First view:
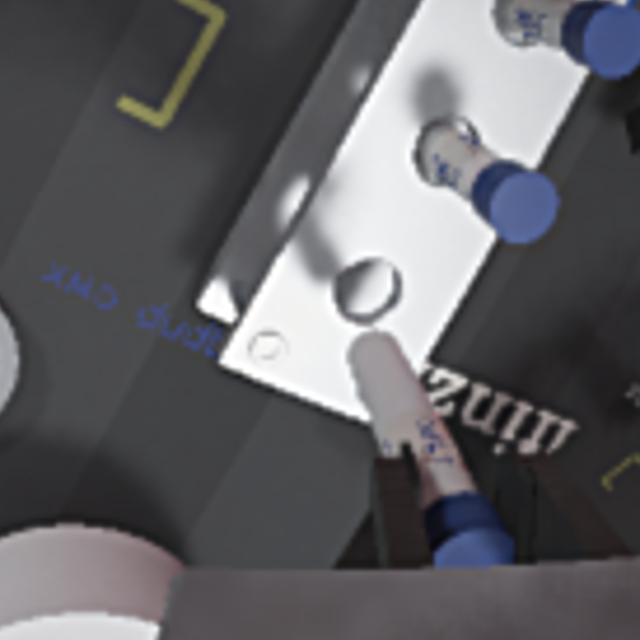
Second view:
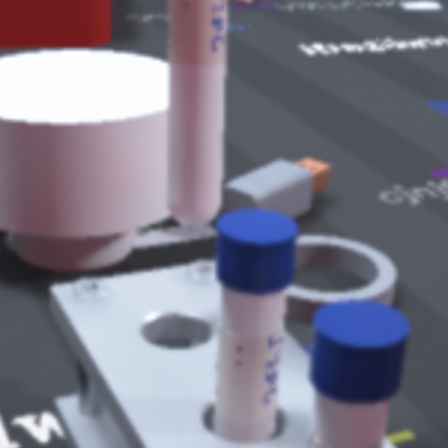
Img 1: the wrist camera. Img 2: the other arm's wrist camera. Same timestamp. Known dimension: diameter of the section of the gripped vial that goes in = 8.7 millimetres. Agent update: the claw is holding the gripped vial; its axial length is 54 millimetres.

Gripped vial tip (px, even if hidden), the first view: x=368, y=343
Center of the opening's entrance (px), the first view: x=368, y=292
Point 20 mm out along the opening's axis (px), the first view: x=407, y=341
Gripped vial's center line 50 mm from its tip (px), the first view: x=464, y=546
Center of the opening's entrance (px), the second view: x=176, y=329
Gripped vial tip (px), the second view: x=193, y=224
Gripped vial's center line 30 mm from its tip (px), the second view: x=197, y=36
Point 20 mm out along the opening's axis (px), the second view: x=180, y=216
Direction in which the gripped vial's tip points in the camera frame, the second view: [-0.01, 0.94, 0.34]
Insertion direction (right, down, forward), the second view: [-0.01, 0.90, 0.43]
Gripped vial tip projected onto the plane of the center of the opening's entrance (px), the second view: x=189, y=315
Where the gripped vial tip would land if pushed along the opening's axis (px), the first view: x=339, y=302
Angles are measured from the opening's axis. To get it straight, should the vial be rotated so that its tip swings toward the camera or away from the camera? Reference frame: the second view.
Away from the camera
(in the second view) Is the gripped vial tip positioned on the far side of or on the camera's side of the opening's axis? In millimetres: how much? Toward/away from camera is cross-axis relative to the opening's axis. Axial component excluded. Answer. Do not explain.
Far side, 4.7 mm
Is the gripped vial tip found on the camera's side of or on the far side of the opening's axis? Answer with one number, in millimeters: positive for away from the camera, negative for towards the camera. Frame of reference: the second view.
+4.7
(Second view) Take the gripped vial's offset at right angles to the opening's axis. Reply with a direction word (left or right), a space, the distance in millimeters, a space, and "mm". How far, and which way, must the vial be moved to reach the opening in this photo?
left 2.1 mm
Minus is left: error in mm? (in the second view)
2.1 mm
